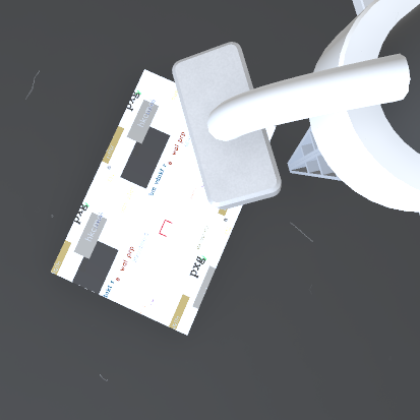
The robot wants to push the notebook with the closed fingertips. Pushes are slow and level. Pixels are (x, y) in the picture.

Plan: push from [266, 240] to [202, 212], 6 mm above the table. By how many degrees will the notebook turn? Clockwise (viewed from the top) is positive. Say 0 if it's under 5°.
0
